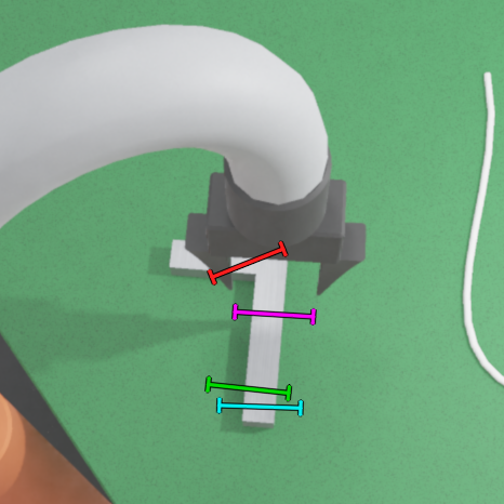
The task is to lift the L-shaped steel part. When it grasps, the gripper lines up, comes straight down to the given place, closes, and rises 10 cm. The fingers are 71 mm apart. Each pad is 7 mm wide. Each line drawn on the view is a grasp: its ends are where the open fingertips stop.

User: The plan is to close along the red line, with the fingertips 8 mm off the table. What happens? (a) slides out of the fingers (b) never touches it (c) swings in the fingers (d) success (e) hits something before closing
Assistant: e
